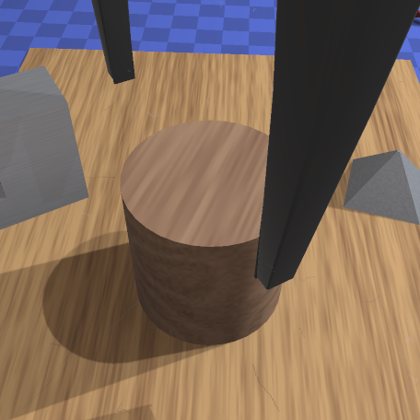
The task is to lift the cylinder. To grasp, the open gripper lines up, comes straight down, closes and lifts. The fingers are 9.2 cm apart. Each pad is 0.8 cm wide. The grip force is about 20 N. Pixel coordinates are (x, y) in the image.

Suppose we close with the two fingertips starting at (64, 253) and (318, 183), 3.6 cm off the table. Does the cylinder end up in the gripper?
Yes.
